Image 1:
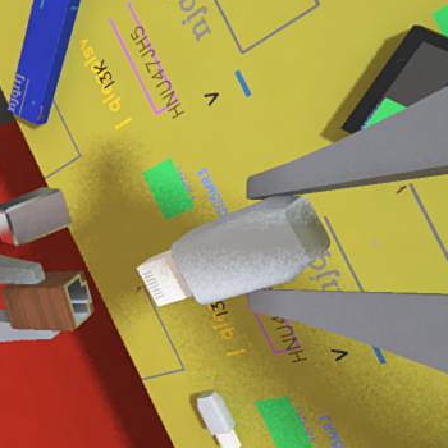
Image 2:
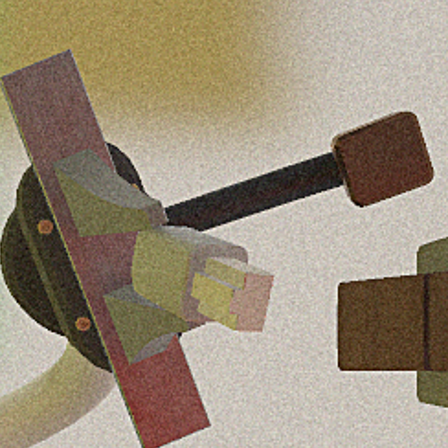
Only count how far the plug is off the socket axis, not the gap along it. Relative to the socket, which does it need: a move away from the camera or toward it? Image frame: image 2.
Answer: toward
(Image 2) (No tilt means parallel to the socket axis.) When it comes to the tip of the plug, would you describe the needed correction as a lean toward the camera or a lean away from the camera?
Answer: Away
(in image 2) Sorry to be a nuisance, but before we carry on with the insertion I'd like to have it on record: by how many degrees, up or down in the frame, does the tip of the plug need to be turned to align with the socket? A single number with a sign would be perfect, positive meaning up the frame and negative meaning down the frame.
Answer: +18.0°
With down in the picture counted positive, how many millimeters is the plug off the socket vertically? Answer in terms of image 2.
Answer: -5.8 mm
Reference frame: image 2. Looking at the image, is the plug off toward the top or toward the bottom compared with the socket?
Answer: It's off toward the top of the image.
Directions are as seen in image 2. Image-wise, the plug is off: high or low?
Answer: High
